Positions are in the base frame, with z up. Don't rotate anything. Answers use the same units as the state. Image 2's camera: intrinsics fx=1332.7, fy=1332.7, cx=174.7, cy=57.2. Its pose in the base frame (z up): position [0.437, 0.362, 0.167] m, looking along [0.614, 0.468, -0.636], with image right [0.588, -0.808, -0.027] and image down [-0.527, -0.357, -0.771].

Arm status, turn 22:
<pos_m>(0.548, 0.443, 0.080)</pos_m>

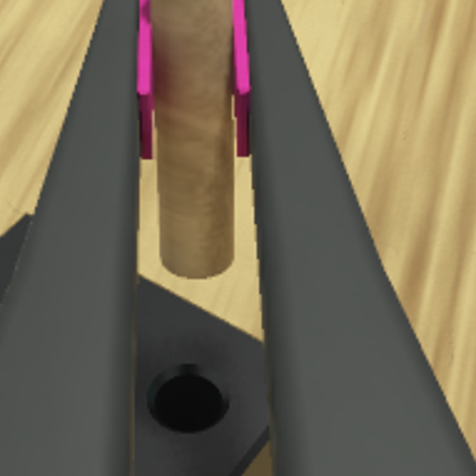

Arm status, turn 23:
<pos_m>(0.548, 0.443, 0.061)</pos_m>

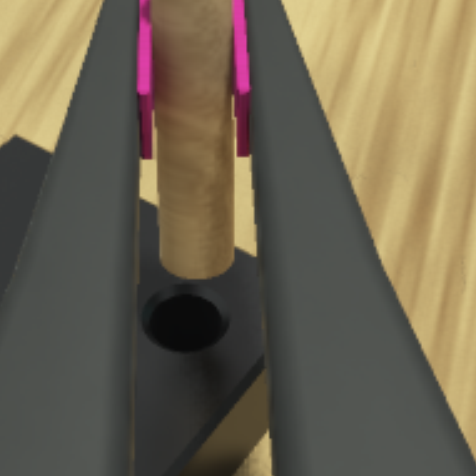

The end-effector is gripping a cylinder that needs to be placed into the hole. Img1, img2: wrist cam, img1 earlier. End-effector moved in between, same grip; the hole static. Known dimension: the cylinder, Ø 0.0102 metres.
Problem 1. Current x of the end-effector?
0.548 m
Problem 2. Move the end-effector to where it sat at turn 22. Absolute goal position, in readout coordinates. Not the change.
(0.548, 0.443, 0.080)
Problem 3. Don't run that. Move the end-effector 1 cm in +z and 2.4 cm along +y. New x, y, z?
(0.548, 0.467, 0.071)
